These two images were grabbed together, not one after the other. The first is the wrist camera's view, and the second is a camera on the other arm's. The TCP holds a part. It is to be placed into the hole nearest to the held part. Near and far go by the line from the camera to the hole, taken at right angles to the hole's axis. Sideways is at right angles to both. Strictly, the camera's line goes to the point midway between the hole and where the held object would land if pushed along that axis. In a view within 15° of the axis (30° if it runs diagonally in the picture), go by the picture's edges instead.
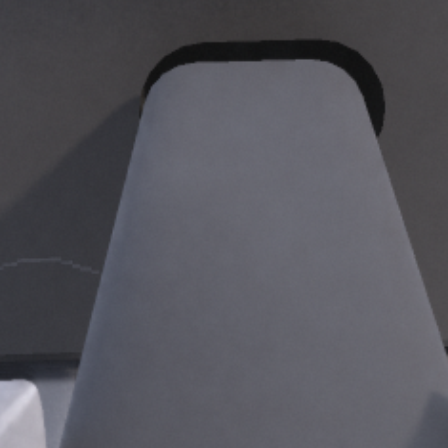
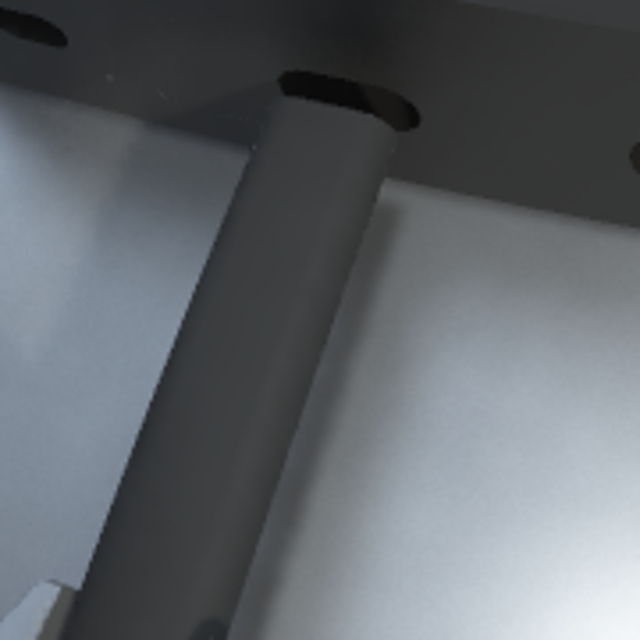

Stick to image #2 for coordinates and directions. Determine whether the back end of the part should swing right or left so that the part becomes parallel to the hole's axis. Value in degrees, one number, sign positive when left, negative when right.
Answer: 0
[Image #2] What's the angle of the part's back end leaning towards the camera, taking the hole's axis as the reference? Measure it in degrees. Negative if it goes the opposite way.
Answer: 0
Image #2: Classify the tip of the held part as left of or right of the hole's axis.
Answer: left
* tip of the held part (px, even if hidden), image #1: [254, 115]
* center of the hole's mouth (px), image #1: [262, 110]
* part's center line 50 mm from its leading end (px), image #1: [260, 280]
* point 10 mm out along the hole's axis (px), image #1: [263, 134]
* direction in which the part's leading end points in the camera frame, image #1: [-0.04, -0.41, 0.91]
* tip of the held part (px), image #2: [335, 119]
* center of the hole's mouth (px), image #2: [348, 101]
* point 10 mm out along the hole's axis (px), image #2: [328, 153]
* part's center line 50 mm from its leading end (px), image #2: [226, 405]
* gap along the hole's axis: 0.0040 m
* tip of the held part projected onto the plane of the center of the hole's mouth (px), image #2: [343, 98]
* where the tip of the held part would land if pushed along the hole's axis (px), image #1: [254, 106]
